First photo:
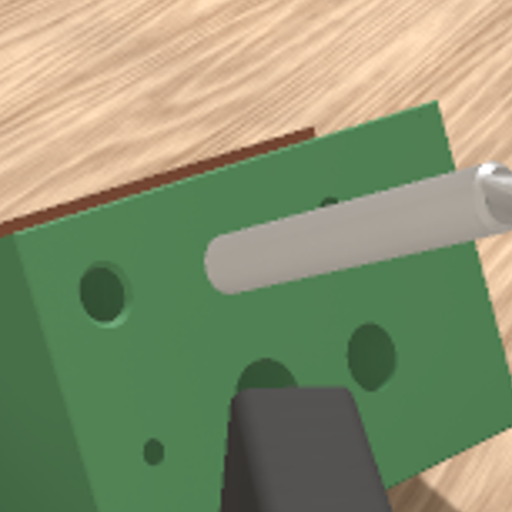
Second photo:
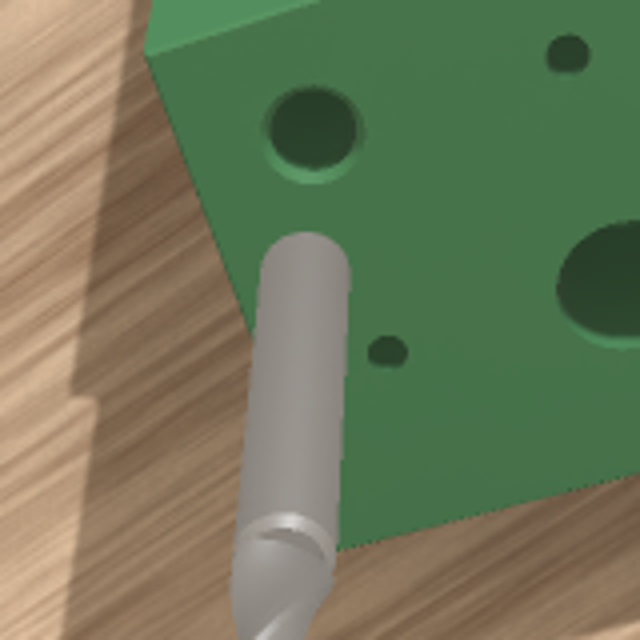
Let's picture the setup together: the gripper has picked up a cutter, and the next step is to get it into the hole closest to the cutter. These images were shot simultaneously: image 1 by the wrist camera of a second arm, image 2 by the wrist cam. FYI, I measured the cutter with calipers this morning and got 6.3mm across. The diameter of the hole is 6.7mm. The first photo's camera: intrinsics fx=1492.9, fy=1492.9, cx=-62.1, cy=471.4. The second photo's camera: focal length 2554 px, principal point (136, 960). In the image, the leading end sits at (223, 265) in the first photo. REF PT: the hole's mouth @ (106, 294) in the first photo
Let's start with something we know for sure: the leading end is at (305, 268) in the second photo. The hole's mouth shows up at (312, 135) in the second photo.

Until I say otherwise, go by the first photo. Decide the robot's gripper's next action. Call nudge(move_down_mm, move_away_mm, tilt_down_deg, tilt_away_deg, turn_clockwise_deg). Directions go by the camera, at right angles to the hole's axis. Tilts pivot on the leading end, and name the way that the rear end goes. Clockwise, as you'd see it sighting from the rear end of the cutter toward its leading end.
nudge(0.0, -0.2, 0, 0, 0)
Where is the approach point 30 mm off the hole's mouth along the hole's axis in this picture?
(284, 250)
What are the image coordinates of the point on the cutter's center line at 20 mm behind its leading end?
(363, 230)
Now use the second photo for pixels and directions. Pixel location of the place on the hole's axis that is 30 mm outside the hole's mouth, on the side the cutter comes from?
(298, 336)
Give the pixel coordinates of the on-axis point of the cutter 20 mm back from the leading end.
(294, 420)
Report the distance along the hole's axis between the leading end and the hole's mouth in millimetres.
20.6 mm
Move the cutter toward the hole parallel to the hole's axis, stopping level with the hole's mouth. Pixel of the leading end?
(314, 135)
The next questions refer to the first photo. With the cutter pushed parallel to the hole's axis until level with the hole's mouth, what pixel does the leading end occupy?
(107, 294)
